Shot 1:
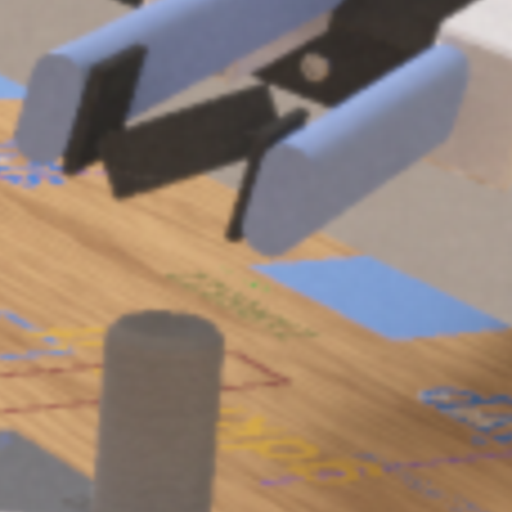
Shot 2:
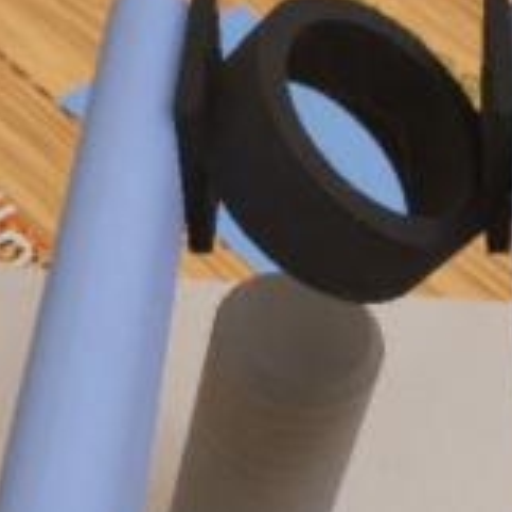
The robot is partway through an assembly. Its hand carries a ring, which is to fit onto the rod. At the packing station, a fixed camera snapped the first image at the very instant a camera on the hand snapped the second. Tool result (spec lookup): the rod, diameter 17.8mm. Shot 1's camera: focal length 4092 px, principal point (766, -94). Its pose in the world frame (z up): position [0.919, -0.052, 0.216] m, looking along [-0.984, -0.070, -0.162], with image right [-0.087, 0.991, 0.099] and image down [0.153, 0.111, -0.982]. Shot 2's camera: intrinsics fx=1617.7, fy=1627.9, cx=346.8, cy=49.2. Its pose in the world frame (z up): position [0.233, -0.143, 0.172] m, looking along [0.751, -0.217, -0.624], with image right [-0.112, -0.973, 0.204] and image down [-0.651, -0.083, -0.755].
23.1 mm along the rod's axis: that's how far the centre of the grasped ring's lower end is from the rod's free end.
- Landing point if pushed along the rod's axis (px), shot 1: (190, 323)
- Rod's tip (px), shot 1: (166, 323)
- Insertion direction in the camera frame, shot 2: [-0.20, 0.75, 0.62]

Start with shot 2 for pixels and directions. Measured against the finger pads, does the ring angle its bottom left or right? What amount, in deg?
Left, 38°
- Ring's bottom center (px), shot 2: (317, 174)
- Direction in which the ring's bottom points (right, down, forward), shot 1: [0.32, 0.95, 0.01]

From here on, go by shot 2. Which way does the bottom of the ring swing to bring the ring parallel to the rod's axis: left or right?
Right

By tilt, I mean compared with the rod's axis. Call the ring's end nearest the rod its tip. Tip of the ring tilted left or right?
Left
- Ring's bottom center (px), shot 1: (201, 172)

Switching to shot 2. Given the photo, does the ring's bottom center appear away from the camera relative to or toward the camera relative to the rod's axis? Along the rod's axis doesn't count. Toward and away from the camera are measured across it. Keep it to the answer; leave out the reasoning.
Toward

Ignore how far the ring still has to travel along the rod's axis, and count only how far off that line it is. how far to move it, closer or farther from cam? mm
farther, 2.8 mm
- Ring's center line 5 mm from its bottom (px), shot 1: (191, 140)
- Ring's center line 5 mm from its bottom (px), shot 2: (350, 144)
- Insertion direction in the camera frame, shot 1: [-0.10, 0.98, 0.16]
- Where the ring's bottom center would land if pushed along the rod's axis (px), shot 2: (272, 339)
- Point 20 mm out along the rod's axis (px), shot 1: (176, 193)
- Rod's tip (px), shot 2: (302, 326)
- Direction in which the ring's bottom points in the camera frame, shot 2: [-0.60, 0.58, 0.55]

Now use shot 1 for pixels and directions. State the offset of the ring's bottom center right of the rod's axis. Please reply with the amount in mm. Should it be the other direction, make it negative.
3.5

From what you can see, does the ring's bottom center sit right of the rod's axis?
Yes
